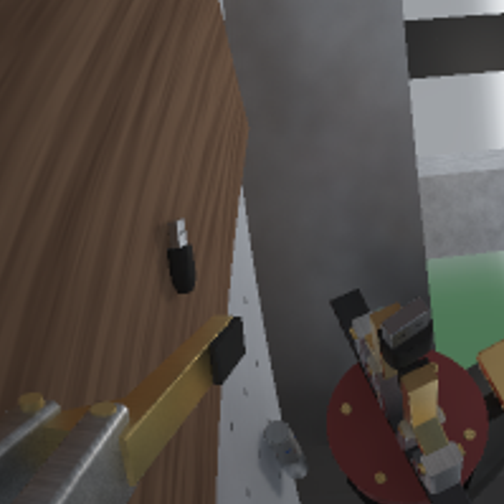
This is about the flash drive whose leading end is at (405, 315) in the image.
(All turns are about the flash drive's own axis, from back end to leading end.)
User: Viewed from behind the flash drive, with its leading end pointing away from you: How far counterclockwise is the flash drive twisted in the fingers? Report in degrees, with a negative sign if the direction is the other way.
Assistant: -10

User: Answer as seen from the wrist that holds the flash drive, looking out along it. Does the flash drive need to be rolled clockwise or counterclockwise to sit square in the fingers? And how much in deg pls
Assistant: counterclockwise, 10°

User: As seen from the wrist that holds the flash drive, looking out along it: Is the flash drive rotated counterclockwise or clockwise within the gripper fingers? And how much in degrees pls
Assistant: clockwise, 10°
